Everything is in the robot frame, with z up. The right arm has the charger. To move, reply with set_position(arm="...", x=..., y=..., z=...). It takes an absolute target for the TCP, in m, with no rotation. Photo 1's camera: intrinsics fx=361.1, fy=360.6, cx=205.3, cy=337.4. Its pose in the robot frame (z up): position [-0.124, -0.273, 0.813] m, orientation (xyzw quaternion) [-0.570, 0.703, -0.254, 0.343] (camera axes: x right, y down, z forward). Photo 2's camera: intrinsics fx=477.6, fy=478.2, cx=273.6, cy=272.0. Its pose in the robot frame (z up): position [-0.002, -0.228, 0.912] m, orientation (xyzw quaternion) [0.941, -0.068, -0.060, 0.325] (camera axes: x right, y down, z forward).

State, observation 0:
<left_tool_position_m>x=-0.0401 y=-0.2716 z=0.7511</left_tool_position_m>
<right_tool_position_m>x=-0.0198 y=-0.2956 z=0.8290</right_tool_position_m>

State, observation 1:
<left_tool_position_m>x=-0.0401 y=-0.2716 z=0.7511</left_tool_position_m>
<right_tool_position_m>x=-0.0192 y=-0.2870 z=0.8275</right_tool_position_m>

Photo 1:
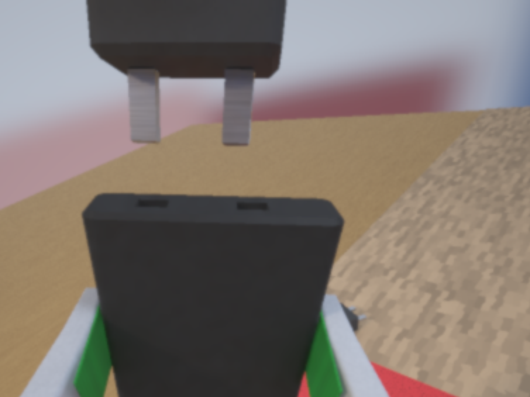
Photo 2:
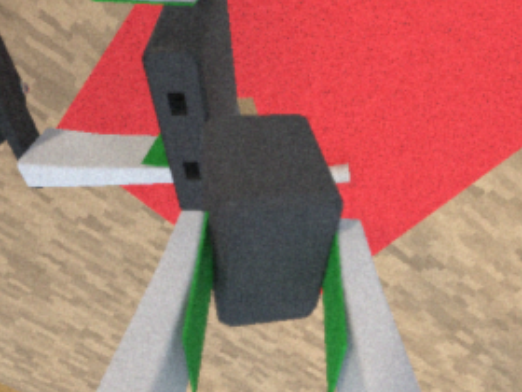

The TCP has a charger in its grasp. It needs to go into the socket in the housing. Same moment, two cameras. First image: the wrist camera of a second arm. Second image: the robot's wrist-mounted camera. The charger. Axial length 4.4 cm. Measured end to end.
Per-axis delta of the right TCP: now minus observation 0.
x=0.0006 y=0.0086 z=-0.0015
